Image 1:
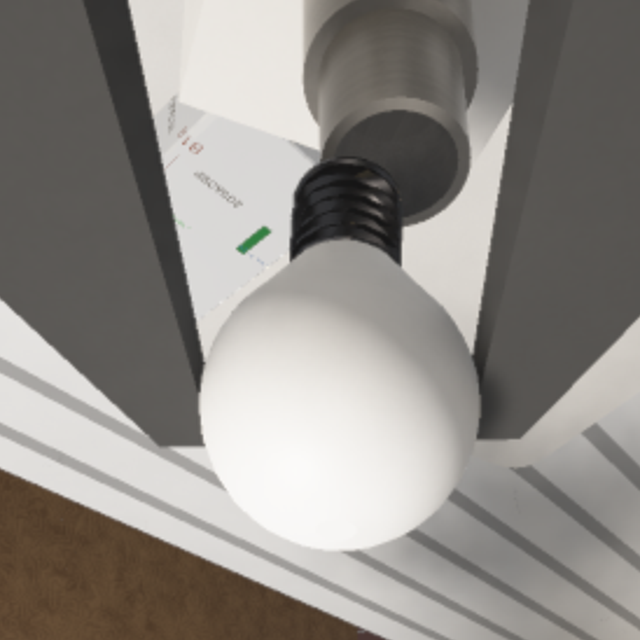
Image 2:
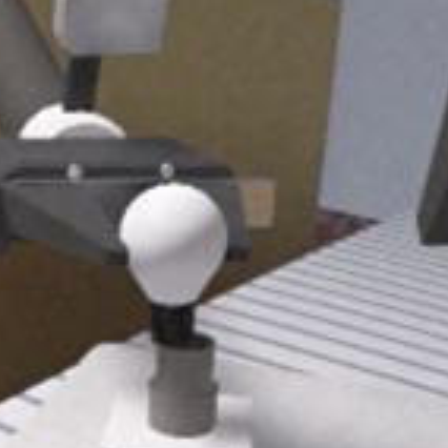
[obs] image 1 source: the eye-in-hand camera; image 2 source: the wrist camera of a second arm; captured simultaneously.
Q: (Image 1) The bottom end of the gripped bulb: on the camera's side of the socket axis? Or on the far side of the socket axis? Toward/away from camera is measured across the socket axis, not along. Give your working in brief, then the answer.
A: Image 1: leading end at (347, 202), socket at (395, 167)
Image 2: leading end at (172, 340), socket at (187, 340)
Let g be the gap along the axis, d the offset away from image 1's camera, and s the offset to the right in image 1
s ≈ -6.1 mm
In image 1 it looks 3.2 mm out along the axis: 0.65 g + 0.76 d + 0.03 s = 3.2
In image 2 it looks -0.2 mm out along the axis: 0.93 g - 0.34 d + 0.15 s = -0.2
Solving: g = 1.8 mm, d = 2.9 mm
Answer: far side
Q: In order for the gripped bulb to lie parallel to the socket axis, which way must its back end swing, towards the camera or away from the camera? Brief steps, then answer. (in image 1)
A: If it were straight, the gripped bulb would be seen about 42° from end-on
It's seen about 41° from end-on
Its back end leans 42 - 41 = 1° towards the camera, so its leading end points away from the camera
Answer: away
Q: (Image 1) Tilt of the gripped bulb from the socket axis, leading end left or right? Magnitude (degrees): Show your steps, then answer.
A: Leading end at (347, 202)
30 mm back along its center line: (340, 396)
If it were straight, that would be at (354, 401)
The difference has a component of 12.9 px left
At about 8.87 px/mm, that's 12.9 / 8.87 = 1.5 mm
Its back end leans asin(1.5 / 30) = 3° that way, so its leading end points right
Answer: 3° right
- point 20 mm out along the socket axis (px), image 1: (402, 296)
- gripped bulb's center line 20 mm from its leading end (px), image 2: (173, 277)
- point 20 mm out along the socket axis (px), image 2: (191, 279)
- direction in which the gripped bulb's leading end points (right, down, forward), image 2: [-0.03, 0.89, 0.46]
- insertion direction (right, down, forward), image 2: [-0.09, 0.88, 0.47]
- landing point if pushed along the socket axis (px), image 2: (172, 345)
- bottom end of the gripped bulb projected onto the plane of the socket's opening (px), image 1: (347, 191)
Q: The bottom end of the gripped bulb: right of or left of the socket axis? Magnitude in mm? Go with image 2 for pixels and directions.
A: 4.4 mm left
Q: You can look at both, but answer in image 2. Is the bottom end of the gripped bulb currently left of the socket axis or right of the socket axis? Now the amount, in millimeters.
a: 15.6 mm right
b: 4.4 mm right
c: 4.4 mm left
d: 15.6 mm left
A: c
